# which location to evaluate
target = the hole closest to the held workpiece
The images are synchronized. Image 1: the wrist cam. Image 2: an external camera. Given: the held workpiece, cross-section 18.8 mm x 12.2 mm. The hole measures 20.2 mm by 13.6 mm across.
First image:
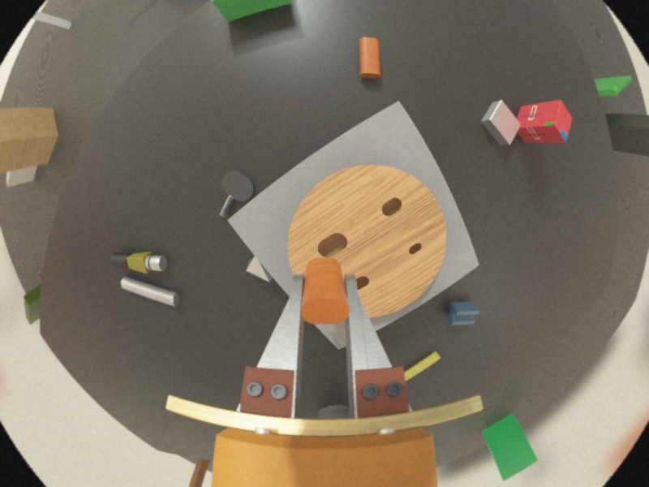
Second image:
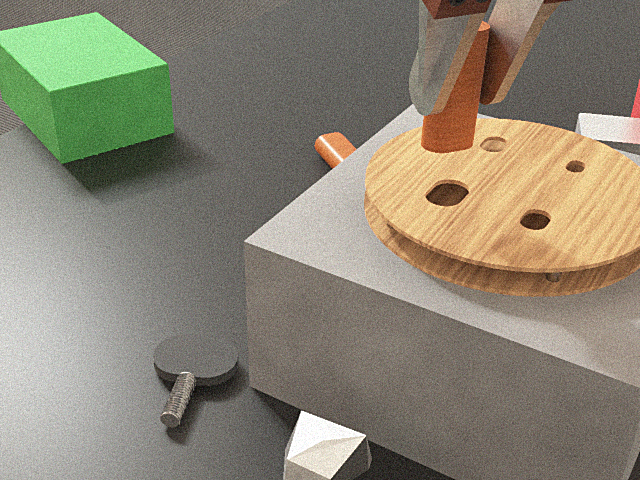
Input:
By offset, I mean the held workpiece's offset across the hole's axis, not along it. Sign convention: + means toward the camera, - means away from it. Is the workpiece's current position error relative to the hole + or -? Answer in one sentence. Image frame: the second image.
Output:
The error is +.

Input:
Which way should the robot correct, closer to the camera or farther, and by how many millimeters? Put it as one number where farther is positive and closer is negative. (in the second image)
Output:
+7 mm

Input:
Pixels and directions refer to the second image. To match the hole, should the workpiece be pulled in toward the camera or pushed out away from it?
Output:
Pushed out

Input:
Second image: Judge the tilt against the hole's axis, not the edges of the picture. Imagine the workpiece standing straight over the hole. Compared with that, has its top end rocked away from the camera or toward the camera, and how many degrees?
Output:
Away from the camera, 2.1 degrees.

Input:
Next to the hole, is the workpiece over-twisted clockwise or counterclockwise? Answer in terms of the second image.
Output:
clockwise

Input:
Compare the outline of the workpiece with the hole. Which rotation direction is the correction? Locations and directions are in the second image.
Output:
Counterclockwise

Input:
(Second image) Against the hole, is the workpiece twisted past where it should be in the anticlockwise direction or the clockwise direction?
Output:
clockwise

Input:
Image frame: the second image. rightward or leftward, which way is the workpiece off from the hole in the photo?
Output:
leftward
